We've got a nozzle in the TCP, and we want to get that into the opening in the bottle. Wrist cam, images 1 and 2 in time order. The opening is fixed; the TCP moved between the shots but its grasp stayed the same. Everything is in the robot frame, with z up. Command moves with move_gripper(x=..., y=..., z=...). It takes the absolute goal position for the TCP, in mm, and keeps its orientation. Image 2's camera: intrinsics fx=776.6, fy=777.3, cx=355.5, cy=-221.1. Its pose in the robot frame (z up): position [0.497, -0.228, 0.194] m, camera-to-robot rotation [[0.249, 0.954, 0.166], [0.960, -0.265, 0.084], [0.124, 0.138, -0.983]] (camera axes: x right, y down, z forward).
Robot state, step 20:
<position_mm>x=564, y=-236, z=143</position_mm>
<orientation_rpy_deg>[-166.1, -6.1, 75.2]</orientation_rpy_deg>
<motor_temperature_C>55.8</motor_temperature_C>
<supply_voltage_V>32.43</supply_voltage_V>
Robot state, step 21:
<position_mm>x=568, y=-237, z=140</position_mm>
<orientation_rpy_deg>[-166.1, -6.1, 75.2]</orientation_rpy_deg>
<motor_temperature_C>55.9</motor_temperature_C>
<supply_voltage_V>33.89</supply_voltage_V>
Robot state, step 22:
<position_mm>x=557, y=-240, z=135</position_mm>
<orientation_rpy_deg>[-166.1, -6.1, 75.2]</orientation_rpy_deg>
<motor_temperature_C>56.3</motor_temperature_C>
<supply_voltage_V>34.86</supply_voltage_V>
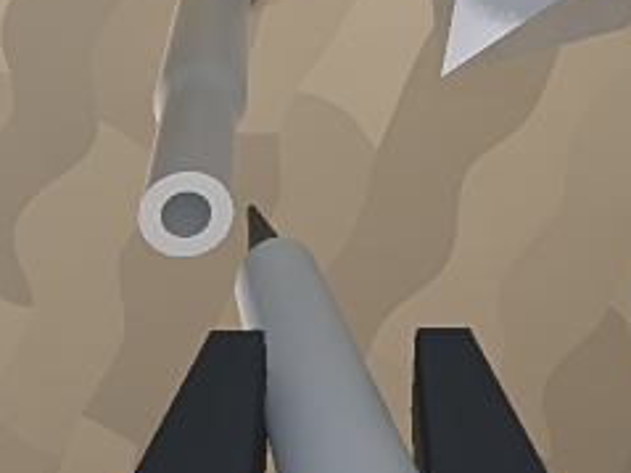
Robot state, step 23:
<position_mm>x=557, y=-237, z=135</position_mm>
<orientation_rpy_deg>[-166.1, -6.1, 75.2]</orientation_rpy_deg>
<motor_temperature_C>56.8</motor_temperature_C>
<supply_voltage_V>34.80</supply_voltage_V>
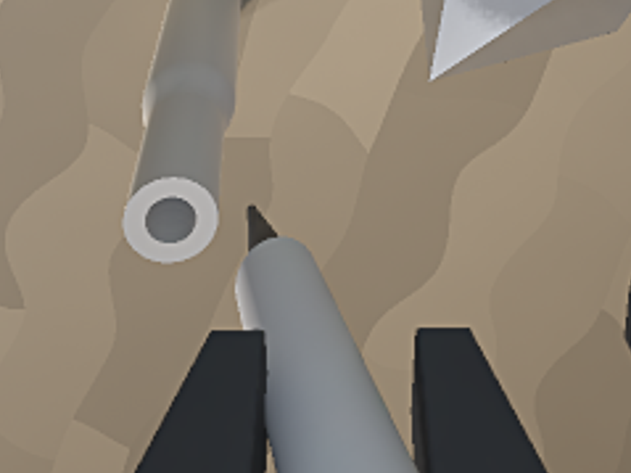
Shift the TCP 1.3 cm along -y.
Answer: move_gripper(x=557, y=-250, z=135)
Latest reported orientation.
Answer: [-166.1, -6.1, 75.2]
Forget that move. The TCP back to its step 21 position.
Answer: move_gripper(x=568, y=-237, z=140)
